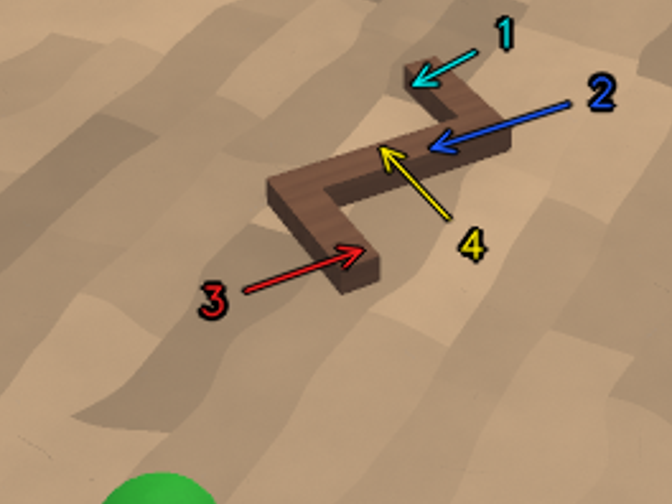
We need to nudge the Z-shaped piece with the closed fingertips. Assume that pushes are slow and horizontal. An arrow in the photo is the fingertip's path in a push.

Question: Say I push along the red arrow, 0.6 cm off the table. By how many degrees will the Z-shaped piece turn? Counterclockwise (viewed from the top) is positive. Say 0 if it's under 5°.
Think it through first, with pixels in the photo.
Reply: The push goes from [245, 291] to [360, 250].
In the photo, it goes mostly right.
The center of mass is at [393, 163].
The push's line passes below the center of mass.
Pushing right, below the center of mass, turns it counterclockwise.
Answer: 10
